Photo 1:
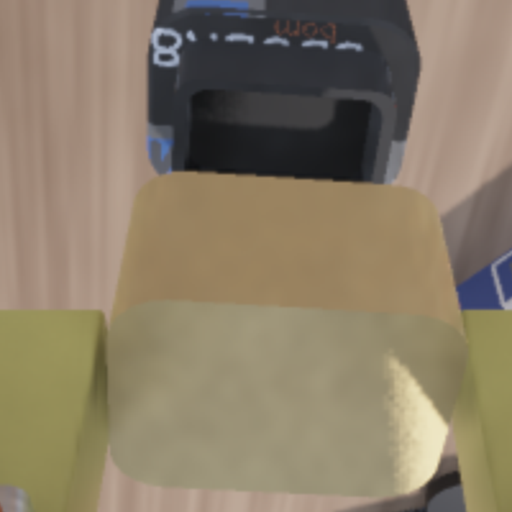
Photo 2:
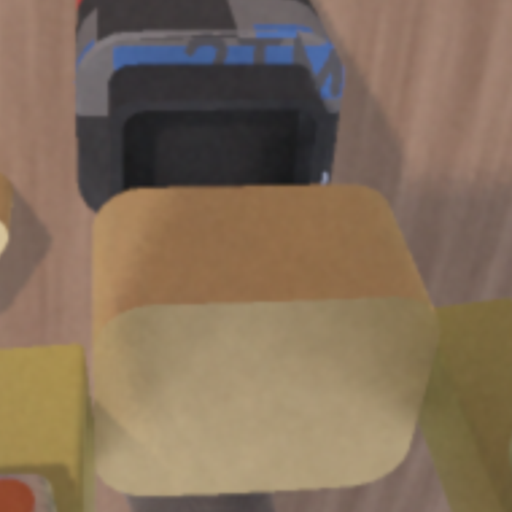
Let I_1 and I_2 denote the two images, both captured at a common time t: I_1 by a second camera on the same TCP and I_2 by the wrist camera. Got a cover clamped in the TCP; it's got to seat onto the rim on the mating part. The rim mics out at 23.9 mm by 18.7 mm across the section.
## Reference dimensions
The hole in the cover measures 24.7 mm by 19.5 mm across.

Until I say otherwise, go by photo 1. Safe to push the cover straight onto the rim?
Yes. It's lined up and straight, so push it straight on.

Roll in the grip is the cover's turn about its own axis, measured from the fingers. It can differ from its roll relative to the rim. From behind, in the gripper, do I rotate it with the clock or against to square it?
against

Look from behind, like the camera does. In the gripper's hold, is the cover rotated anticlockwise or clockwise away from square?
It's rotated clockwise by 5 degrees.

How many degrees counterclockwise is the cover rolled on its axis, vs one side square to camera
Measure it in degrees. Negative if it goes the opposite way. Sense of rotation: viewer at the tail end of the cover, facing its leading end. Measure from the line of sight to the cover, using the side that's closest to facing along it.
-5

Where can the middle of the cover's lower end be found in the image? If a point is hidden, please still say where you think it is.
(280, 271)

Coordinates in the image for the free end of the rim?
(280, 157)

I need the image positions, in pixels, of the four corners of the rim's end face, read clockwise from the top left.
(173, 77), (401, 93), (375, 229), (170, 216)

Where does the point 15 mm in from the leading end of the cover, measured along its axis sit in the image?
(281, 397)

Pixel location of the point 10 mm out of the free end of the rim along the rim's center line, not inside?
(280, 214)

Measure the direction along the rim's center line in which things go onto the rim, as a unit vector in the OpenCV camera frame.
[-0.01, -0.58, 0.81]

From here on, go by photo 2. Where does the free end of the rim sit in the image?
(217, 175)

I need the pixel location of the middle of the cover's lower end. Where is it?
(239, 284)

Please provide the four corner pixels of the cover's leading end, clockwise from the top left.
(91, 187), (398, 181), (363, 364), (94, 373)

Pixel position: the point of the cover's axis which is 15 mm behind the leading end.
(261, 396)

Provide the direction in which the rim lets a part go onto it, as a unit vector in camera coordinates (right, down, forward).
[0.01, -0.50, 0.86]

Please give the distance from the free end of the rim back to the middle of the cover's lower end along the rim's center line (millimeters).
18.8 mm

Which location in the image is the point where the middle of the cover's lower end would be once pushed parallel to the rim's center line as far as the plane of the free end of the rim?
(218, 177)

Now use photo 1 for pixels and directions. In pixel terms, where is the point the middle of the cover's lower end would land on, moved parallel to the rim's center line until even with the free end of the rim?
(280, 156)
